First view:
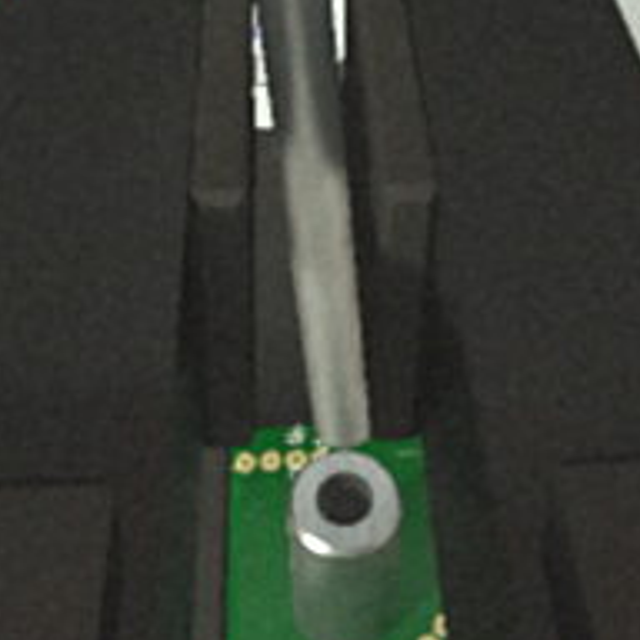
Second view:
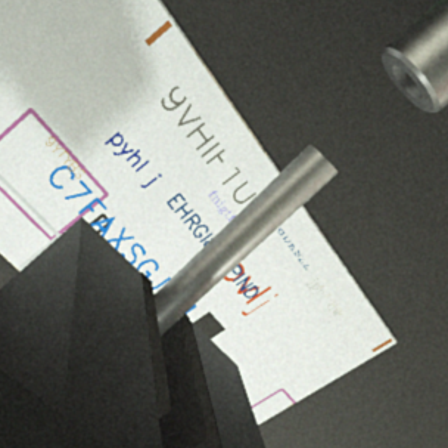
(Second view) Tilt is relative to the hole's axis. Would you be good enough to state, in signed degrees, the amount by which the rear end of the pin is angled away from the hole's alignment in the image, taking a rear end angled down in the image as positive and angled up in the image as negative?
+4°
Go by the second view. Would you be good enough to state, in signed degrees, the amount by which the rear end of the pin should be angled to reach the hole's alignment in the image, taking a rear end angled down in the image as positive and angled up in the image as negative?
-4°
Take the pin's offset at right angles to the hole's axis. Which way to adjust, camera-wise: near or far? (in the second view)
Far.
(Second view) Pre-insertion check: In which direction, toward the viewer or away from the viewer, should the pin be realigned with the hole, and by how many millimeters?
Away from the viewer, 1.1 mm
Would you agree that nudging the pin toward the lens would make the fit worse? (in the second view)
Yes
